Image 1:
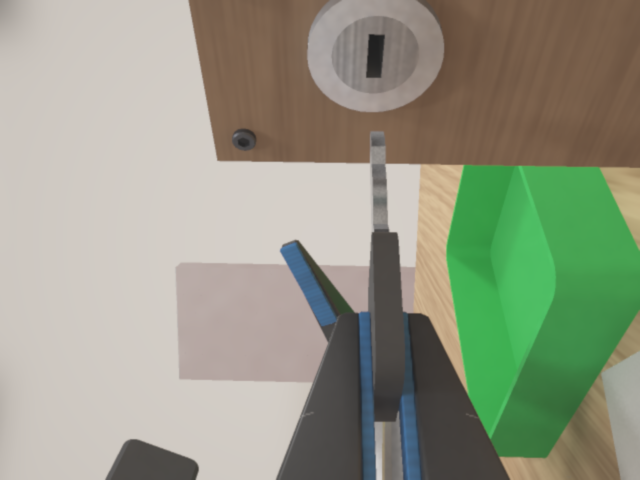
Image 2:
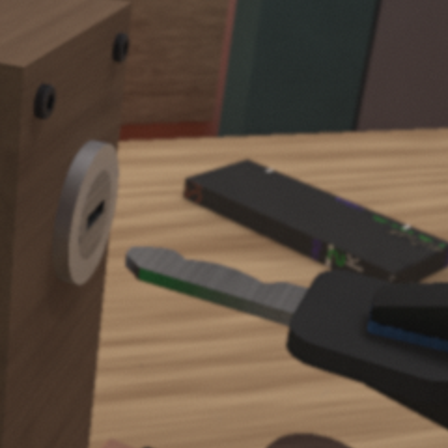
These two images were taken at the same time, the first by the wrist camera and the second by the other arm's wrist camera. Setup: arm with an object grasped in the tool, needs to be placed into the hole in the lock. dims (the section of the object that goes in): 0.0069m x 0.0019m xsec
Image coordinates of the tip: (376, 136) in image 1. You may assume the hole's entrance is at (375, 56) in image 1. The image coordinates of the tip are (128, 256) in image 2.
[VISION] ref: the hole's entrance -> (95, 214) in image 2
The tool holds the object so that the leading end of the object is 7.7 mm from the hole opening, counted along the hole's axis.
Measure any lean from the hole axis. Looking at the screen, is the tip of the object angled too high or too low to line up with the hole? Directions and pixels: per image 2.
Too high
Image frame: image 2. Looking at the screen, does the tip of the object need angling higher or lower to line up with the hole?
Lower
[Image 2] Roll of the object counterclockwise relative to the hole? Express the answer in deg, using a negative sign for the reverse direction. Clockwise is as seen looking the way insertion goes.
2
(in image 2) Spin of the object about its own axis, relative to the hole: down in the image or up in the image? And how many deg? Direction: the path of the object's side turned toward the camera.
2° down
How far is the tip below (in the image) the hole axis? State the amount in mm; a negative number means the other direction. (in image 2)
4
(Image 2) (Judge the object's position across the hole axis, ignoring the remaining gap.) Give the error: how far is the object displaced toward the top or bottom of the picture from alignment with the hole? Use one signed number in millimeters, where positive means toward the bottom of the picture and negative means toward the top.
+4 mm
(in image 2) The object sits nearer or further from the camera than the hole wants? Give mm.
Nearer, 7 mm.
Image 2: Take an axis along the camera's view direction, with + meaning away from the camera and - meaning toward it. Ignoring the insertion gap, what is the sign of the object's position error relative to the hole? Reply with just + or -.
-
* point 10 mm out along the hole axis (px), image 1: (377, 97)
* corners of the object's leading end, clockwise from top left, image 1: (370, 131), (383, 131), (382, 141), (369, 141)
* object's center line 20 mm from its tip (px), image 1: (380, 246)
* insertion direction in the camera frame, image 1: [0.03, -0.76, 0.65]
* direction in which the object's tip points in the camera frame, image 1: [0.03, -0.82, 0.57]
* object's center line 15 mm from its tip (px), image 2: (240, 289)
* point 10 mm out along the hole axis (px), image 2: (164, 230)
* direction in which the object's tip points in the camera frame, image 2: [-0.87, -0.23, 0.44]
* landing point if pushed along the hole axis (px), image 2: (72, 242)
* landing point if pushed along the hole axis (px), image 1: (374, 105)
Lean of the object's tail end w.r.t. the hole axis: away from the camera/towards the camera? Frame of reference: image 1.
away
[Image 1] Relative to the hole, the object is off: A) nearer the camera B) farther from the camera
B
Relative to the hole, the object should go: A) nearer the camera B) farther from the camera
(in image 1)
A
